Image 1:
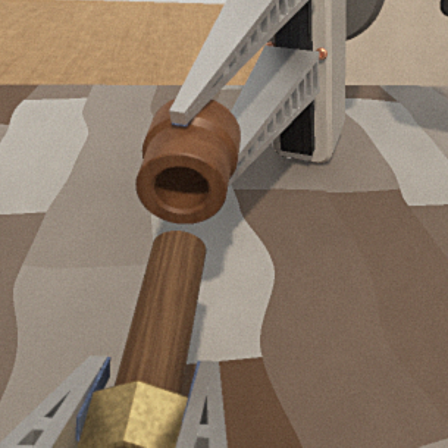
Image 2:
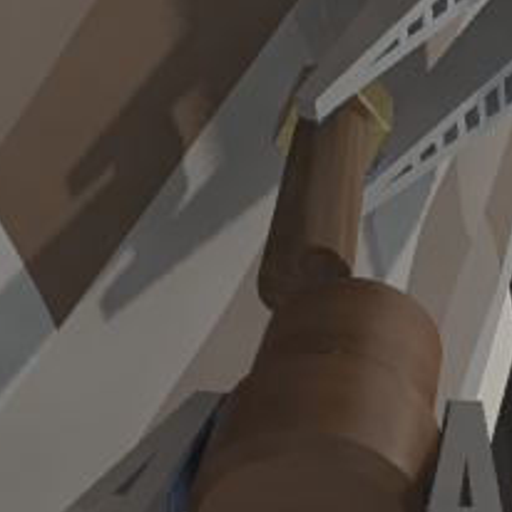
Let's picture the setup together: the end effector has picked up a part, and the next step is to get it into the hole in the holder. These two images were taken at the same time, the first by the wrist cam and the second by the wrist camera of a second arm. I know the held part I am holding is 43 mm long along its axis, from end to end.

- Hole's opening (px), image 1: (180, 190)
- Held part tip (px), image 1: (179, 248)
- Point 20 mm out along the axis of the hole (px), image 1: (163, 256)
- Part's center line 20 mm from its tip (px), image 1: (160, 334)
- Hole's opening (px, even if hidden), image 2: (354, 346)
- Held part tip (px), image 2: (304, 283)
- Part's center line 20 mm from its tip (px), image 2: (322, 188)
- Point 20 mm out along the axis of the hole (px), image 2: (383, 233)
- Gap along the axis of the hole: 10 mm
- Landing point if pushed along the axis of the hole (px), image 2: (284, 341)
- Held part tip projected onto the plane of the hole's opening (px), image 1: (186, 217)

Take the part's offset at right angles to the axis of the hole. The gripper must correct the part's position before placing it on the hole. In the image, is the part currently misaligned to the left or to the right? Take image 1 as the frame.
To the right

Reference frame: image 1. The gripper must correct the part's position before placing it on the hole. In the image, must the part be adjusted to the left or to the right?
To the left

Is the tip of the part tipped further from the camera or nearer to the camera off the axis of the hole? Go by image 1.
Nearer

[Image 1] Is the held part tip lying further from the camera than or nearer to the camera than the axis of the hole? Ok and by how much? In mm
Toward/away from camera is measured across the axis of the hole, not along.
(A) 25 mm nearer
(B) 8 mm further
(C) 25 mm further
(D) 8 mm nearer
B

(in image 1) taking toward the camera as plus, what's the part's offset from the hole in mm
-8 mm
